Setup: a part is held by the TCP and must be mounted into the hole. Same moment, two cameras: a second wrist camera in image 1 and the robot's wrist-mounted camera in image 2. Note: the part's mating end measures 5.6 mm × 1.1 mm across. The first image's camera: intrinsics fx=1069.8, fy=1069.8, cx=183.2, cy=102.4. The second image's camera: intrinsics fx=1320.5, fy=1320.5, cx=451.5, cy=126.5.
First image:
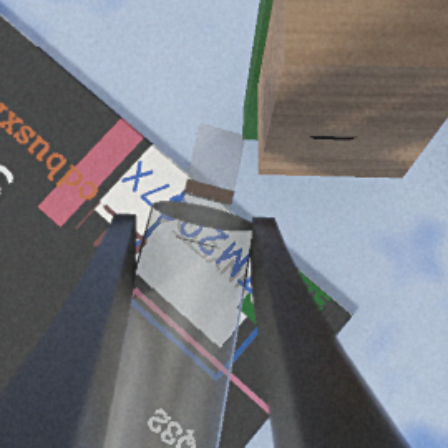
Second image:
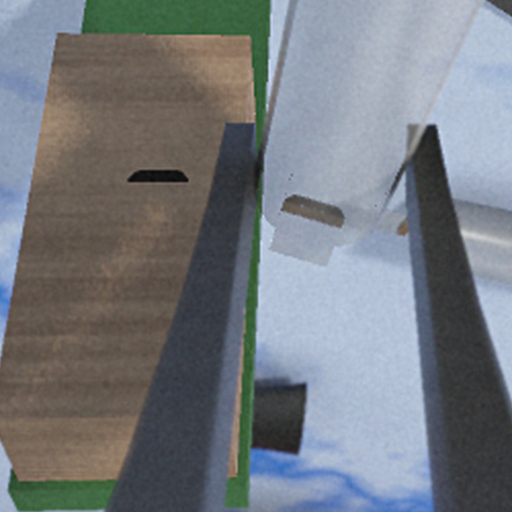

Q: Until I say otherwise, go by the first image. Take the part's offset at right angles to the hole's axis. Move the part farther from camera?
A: Yes

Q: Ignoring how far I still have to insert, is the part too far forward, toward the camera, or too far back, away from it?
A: It's too far forward.

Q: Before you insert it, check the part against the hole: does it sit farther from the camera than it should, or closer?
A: Closer

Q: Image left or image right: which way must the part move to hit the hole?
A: Image right

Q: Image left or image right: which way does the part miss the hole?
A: Image left

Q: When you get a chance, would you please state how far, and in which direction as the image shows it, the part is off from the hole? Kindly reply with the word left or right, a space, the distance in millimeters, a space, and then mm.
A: left 13.2 mm

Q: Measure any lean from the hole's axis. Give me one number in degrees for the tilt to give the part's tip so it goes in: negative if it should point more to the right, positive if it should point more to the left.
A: +10.8°

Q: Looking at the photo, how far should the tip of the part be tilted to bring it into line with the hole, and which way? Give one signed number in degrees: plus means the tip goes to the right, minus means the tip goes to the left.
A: -10.8°

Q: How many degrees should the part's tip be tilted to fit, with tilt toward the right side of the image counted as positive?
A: -10.8°
